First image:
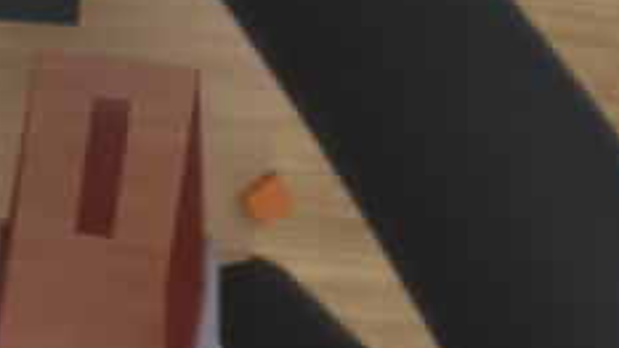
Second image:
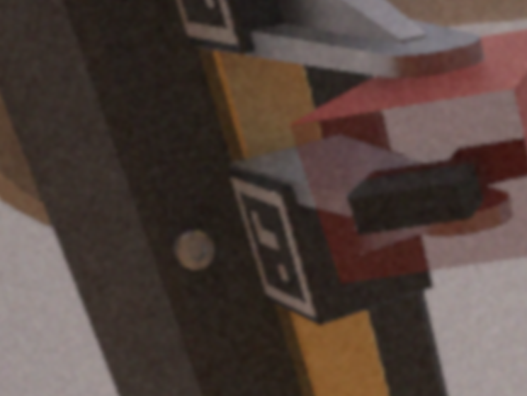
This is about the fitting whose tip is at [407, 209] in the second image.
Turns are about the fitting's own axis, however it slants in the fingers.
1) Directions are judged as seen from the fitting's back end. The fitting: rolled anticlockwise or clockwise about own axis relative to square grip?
clockwise
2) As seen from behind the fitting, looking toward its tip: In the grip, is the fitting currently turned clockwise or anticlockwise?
clockwise
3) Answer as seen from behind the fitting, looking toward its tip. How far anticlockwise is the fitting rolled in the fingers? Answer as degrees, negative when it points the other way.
-3
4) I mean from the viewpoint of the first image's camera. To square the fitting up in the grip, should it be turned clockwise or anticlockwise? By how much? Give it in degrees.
3° anticlockwise
